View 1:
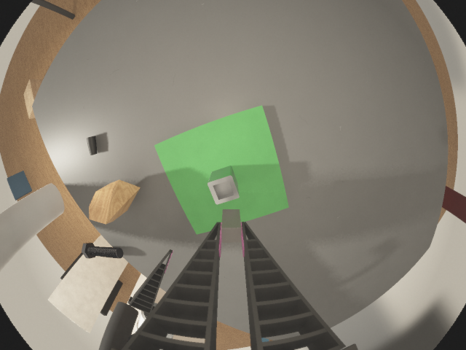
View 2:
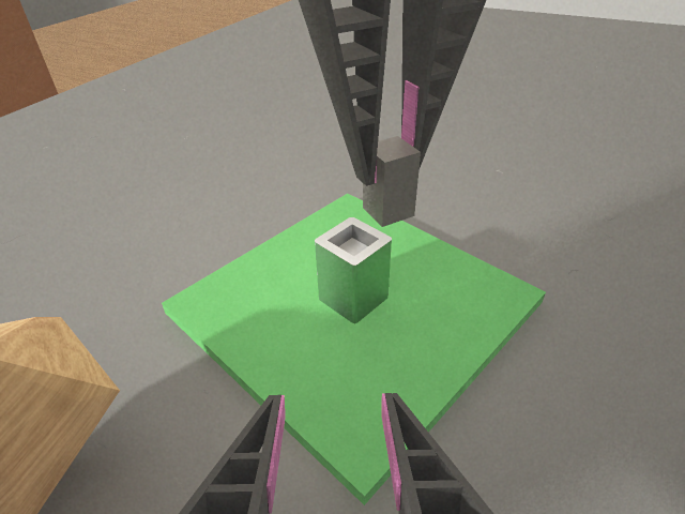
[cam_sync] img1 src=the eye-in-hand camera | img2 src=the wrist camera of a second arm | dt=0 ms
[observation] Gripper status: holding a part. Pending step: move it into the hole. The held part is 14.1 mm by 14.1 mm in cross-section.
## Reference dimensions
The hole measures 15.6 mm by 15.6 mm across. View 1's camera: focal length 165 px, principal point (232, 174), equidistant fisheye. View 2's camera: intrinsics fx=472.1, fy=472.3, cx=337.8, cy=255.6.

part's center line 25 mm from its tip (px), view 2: (391, 151)
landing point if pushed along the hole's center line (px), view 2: (386, 254)
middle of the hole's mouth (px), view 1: (223, 190)
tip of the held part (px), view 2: (388, 212)
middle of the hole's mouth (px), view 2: (353, 239)
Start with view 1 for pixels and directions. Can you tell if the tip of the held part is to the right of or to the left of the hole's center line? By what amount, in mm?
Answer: right, 7.5 mm
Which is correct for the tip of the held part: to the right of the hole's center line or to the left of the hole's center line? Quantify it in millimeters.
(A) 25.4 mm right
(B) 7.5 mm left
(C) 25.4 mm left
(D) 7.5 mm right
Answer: D
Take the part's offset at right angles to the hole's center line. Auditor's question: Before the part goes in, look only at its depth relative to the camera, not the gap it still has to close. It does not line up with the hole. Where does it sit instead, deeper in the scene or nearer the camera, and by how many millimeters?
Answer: Deeper in the scene, 14.8 mm
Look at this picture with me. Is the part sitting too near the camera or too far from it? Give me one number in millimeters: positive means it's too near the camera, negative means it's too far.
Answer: -14.8 mm
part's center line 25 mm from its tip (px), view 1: (231, 234)
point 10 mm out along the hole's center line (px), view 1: (223, 195)
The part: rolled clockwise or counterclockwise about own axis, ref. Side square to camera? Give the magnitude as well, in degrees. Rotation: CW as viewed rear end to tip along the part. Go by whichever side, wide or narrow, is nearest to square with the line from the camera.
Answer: 0°
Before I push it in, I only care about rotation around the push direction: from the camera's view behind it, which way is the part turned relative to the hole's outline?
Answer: Clockwise
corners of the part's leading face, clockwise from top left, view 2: (362, 208), (393, 198), (414, 216), (382, 227)
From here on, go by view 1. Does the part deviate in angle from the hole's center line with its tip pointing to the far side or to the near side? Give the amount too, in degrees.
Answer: 0°
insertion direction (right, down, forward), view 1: [-0.02, -0.31, 0.95]
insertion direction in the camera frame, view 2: [0.02, 0.76, 0.64]
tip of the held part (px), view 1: (231, 216)
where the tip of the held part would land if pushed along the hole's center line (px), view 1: (231, 204)
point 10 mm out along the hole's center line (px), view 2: (353, 220)
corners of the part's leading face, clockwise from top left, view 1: (222, 209), (239, 209), (239, 222), (223, 223)
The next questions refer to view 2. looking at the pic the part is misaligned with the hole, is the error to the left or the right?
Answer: to the right
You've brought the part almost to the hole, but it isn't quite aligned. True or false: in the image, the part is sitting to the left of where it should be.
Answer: False
